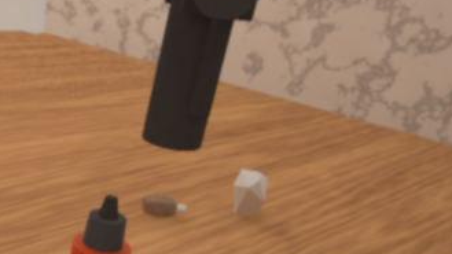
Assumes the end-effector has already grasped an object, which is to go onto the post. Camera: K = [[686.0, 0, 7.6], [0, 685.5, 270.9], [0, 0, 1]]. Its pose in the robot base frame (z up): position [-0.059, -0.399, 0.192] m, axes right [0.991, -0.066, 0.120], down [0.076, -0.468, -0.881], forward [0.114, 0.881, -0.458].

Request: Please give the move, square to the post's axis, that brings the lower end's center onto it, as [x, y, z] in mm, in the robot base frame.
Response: [-10.7, 11.5, 0.0]

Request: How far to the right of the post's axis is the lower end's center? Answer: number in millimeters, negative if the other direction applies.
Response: +13.7

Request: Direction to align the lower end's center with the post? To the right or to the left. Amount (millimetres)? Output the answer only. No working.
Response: left, 13.7 mm

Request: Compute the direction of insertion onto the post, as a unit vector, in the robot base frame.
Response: [0.00, 0.00, -1.00]

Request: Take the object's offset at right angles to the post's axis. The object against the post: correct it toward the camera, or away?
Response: away

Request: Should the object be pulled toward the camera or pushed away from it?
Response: pushed

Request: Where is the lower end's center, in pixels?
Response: (170, 142)

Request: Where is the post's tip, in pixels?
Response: (111, 197)

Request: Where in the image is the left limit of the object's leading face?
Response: (141, 136)

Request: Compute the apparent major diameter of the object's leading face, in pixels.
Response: 60 px

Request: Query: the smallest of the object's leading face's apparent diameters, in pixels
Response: 15 px

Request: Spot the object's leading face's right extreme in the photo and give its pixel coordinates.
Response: (200, 147)

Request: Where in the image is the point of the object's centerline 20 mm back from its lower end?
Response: (187, 71)

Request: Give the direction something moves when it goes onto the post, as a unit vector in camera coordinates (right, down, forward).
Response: [-0.12, 0.88, 0.46]

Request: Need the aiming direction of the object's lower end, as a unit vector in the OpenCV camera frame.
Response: [-0.12, 0.88, 0.46]

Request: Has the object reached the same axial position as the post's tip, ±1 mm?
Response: no

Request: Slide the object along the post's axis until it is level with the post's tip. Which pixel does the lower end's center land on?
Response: (153, 214)

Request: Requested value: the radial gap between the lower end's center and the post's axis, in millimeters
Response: 15.7 mm
